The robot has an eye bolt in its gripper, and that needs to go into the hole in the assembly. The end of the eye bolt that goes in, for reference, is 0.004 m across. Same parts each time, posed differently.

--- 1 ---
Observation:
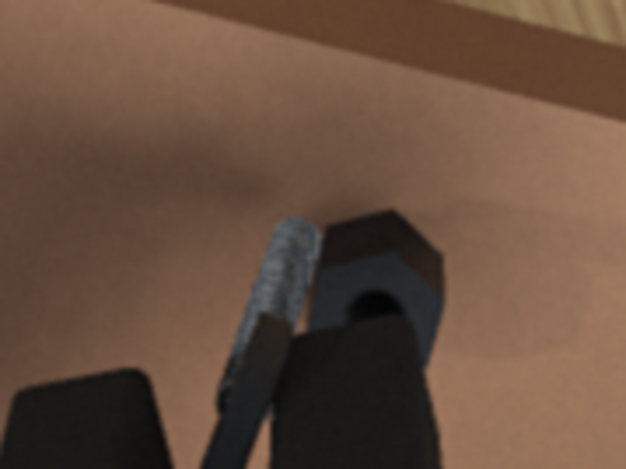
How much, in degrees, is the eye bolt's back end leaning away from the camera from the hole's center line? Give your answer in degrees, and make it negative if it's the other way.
2
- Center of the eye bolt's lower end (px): [296, 238]
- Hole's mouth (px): [375, 319]

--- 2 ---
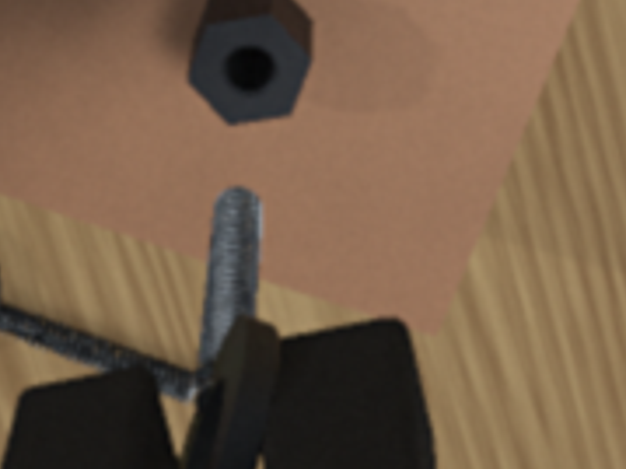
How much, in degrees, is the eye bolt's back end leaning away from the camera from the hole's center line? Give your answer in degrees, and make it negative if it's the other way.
0
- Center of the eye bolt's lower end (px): [238, 207]
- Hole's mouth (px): [249, 71]

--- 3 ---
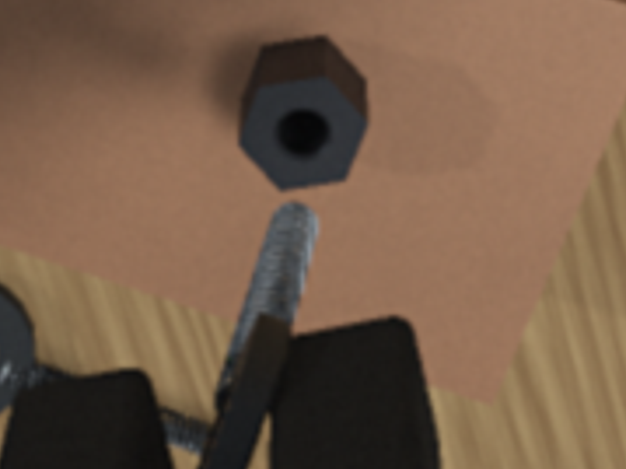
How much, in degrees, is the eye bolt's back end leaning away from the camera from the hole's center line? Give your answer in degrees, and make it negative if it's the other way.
-3
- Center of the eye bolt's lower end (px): [295, 223]
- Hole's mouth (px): [302, 134]

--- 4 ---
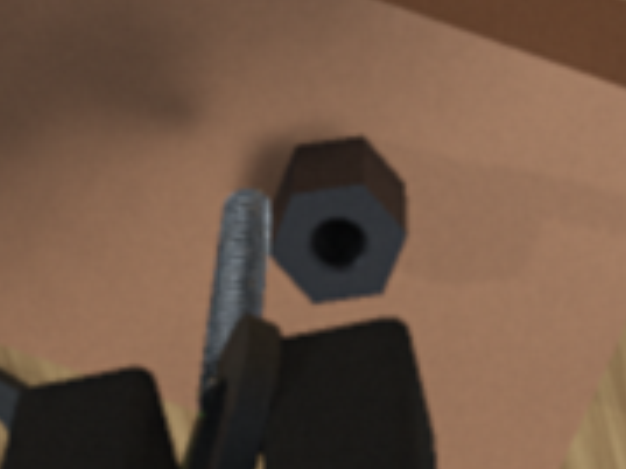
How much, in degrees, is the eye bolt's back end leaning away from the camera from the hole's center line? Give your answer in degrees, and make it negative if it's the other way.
0
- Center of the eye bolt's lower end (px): [247, 209]
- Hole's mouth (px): [338, 245]

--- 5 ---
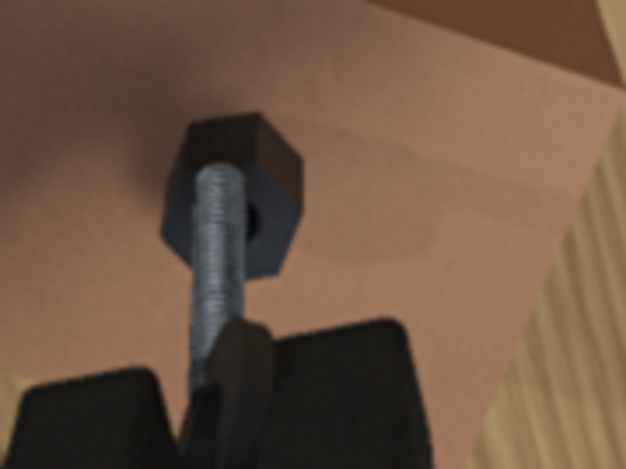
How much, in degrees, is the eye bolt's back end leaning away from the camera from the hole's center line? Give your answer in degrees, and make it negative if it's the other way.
4
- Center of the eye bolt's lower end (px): [220, 184]
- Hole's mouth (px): [231, 225]

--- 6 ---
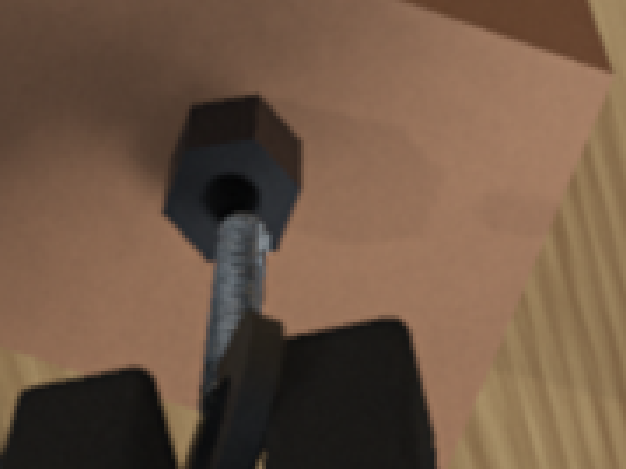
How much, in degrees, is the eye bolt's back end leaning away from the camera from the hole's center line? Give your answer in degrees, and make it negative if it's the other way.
-3
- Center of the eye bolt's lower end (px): [243, 235]
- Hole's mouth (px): [231, 201]

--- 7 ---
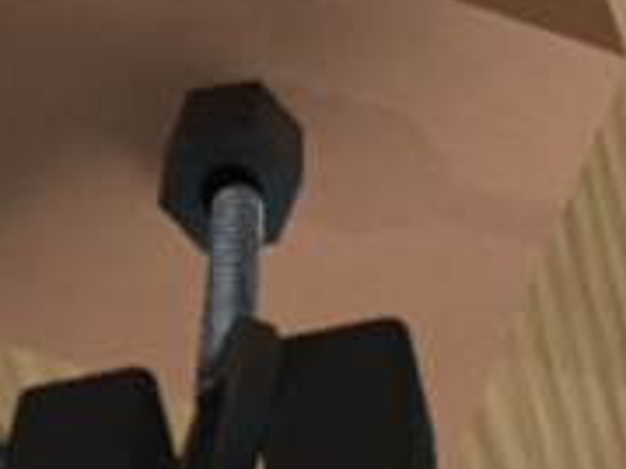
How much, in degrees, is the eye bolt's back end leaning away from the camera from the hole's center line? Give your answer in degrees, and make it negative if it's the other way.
0
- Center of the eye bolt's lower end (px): [238, 207]
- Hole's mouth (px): [229, 192]

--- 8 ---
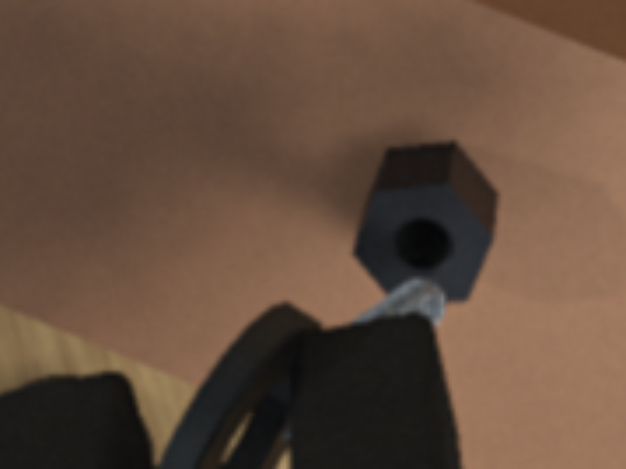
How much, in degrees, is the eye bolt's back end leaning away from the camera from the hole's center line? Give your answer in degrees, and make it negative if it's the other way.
-7
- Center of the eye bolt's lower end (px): [423, 302]
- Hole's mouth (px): [422, 246]
